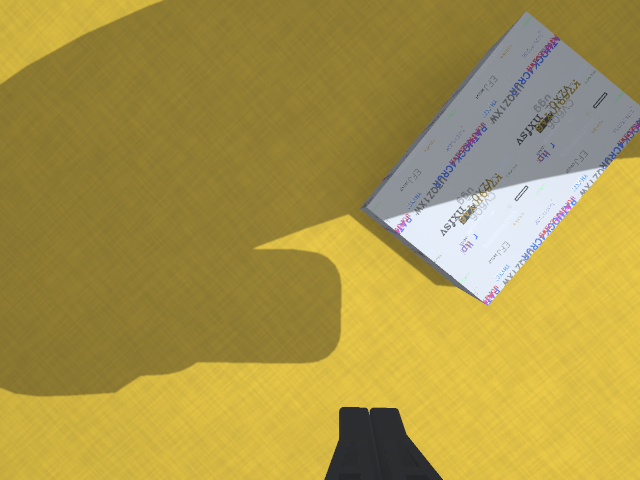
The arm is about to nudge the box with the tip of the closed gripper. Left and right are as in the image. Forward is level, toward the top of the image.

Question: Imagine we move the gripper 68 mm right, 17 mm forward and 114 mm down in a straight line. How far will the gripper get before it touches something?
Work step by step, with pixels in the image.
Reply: Path of the gripper's tip: (368, 422) to (475, 284)
Height above the table: 118 mm to 4 mm
After 96 mm, a finger hits the box at (483, 301).
Answer: About 96 mm
